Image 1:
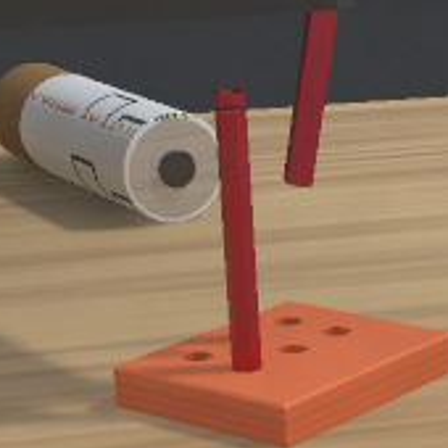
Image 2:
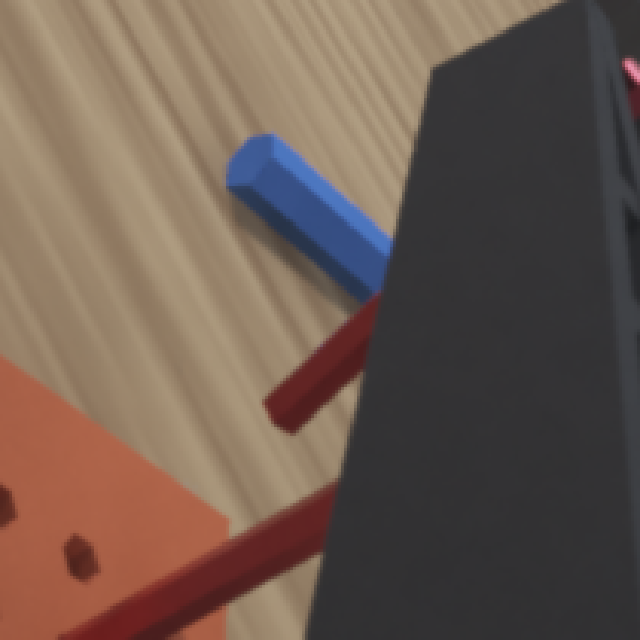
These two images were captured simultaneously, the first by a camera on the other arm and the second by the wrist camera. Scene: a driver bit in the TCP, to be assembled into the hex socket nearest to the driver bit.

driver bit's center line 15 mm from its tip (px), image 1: x=312, y=76
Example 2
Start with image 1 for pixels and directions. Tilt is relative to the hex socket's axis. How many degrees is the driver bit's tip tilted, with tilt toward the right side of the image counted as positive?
-11°
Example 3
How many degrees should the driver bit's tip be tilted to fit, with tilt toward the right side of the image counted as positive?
11°
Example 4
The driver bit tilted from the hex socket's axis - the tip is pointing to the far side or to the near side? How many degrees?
1° to the near side
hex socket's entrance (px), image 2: x=81, y=559
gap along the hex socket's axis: 23 mm
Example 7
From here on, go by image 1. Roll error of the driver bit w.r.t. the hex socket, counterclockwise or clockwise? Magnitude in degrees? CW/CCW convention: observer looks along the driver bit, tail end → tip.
2° clockwise
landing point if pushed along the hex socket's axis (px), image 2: x=66, y=541
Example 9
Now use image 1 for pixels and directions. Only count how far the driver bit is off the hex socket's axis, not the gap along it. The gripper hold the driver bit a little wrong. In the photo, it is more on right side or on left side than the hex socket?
Right side
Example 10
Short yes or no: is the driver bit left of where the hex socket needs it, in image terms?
No
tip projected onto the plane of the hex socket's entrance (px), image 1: x=305, y=346
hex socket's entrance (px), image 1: x=293, y=349
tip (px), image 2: x=279, y=415
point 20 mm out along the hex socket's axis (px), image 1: x=285, y=211
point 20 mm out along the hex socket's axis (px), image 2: x=262, y=454
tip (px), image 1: x=297, y=184
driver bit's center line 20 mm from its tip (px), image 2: x=451, y=255
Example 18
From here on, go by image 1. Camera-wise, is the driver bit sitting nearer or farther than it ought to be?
farther
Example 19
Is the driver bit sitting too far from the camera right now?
Yes
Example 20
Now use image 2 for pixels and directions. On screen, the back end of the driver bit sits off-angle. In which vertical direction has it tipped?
Up
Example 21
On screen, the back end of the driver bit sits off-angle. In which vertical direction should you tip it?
Down
